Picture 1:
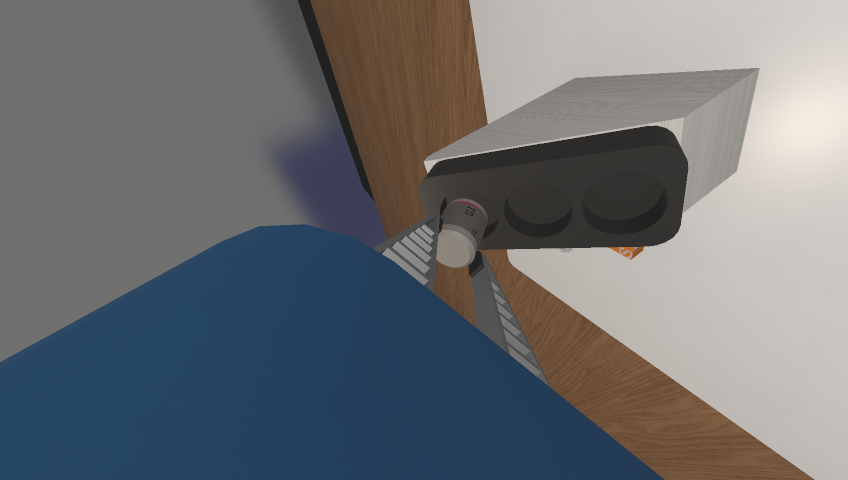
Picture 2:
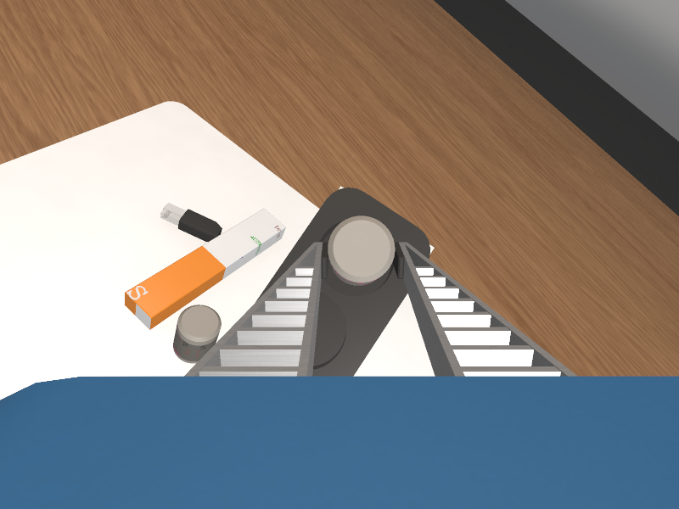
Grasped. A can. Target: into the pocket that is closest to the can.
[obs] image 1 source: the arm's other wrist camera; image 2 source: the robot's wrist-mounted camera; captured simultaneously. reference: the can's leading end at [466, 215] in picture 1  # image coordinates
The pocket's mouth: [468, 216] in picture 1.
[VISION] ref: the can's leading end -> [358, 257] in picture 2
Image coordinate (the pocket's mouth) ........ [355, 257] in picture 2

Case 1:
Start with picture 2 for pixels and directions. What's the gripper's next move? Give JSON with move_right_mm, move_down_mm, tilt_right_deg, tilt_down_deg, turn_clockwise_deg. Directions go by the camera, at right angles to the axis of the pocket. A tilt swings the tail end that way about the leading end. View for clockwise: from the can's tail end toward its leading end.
{"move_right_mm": -1.1, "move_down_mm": -0.1, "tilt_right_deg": 0, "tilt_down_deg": 0, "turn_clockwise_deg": 0}

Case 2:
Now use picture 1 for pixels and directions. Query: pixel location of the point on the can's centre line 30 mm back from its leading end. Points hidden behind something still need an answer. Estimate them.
[451, 247]

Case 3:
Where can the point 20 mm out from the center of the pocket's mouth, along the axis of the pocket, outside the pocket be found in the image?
[458, 237]

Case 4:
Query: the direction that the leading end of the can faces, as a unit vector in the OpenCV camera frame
[0.35, -0.62, 0.70]

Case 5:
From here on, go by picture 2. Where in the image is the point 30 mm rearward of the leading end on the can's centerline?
[361, 249]

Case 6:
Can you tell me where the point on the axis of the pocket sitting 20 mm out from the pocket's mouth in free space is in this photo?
[357, 252]

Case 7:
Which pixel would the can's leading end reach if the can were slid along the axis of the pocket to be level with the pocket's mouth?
[358, 257]

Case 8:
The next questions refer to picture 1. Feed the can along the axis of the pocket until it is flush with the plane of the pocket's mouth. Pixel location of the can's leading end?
[466, 215]
